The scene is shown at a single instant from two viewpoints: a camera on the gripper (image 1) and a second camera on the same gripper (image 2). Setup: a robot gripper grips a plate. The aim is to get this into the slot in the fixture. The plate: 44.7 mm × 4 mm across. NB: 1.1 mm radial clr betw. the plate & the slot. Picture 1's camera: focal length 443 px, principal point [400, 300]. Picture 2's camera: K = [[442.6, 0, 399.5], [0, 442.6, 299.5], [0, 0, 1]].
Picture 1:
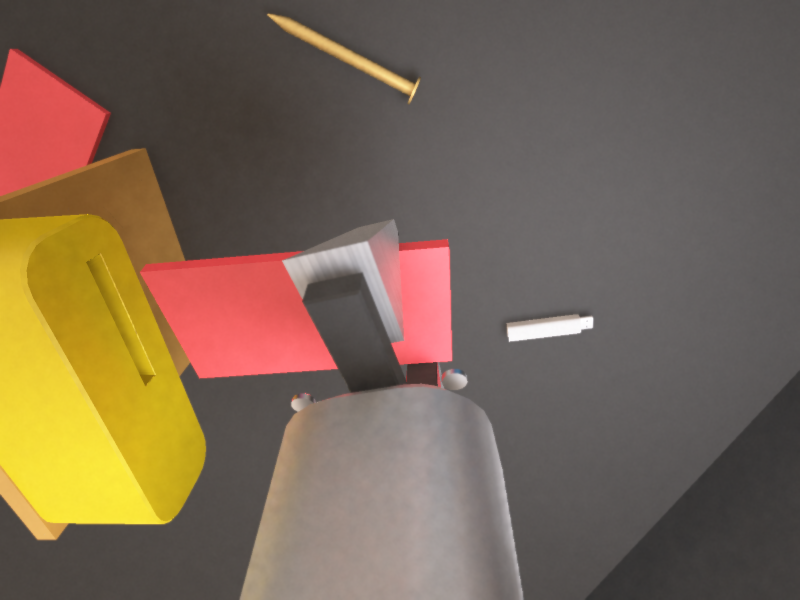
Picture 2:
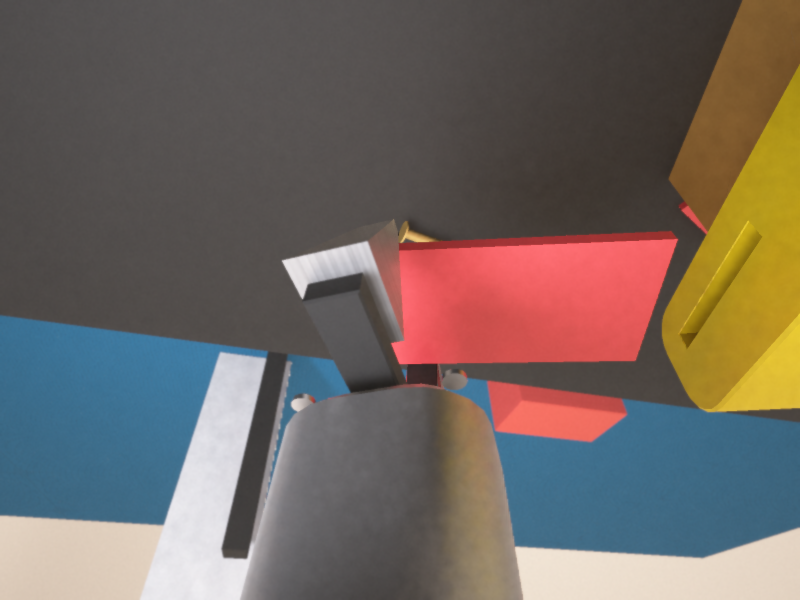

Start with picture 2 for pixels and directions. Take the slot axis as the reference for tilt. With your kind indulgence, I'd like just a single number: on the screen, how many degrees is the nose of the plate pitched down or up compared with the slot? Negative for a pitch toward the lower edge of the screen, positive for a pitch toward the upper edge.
-2°
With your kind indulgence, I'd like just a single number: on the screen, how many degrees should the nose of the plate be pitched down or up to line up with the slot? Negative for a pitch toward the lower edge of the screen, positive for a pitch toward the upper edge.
+2°
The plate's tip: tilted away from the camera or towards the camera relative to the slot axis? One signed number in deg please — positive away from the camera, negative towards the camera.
-3
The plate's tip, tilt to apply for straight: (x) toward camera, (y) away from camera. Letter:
y
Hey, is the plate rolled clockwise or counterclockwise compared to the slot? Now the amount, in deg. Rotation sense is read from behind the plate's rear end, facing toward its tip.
9° counterclockwise
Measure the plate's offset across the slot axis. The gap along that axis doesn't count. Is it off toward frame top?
No
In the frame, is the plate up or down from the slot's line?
It's down from the line in the frame.
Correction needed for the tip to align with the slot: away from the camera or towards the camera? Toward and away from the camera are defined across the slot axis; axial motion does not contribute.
away
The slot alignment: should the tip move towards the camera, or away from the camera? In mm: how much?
1.5 mm away
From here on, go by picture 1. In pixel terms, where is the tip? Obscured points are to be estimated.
[174, 326]
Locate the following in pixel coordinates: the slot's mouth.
[124, 324]
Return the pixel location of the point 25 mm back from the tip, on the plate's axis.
[252, 320]
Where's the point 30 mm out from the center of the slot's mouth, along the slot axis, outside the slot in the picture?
[213, 321]
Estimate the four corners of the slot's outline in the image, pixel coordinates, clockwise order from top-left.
[87, 262], [100, 253], [155, 374], [145, 386]
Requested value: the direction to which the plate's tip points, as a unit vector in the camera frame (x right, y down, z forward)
[-1.00, 0.08, 0.05]
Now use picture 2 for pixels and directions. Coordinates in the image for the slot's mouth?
[713, 292]
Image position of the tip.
[652, 302]
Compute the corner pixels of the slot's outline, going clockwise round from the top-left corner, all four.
[748, 221], [761, 237], [686, 348], [678, 333]
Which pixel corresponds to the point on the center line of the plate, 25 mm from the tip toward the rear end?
[562, 304]
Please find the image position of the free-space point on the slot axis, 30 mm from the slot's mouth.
[607, 299]
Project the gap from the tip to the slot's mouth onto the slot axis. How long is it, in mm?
18.2 mm
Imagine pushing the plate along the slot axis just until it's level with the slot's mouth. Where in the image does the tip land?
[717, 298]
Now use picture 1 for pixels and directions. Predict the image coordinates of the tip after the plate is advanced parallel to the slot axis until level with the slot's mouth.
[120, 328]
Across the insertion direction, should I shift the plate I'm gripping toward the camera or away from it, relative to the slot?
I should shift it away from the camera.
